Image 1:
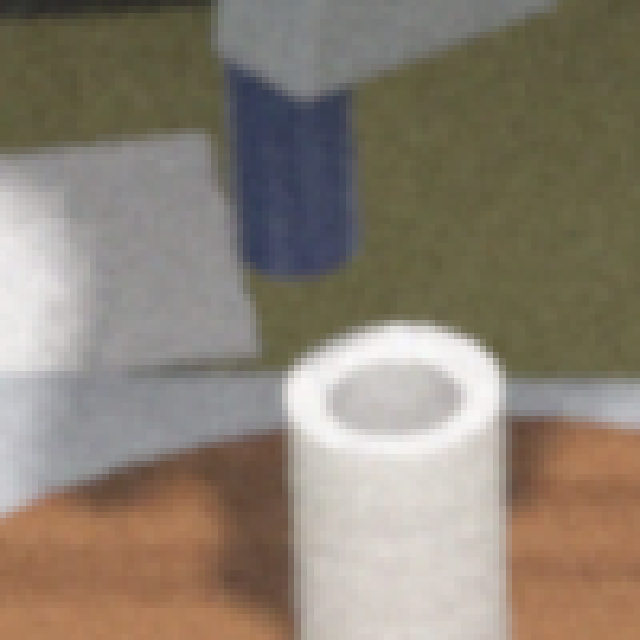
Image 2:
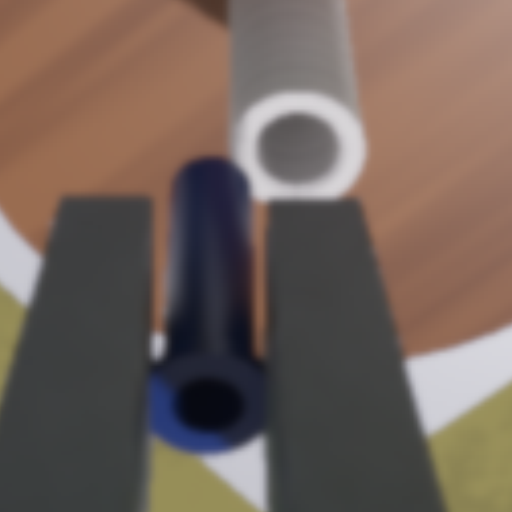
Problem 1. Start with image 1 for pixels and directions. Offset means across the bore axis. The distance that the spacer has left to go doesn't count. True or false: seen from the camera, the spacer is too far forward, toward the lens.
False
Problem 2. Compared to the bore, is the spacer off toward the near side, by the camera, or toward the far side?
Toward the far side, 5.9 mm.
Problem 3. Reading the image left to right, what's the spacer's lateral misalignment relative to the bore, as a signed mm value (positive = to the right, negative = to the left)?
-5.3 mm
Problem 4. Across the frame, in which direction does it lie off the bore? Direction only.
left
